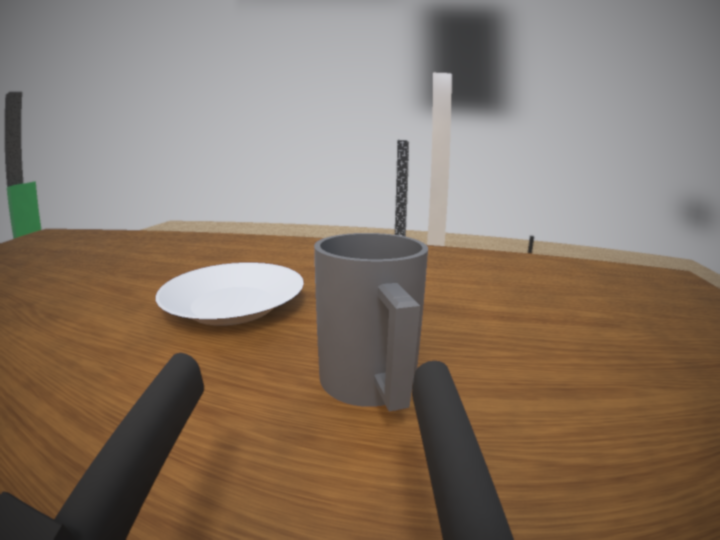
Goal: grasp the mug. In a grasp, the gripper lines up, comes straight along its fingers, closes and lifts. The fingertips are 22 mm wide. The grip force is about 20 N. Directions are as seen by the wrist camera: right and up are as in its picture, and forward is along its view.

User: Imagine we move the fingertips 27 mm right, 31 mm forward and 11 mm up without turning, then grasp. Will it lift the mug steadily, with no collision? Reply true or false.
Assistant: false
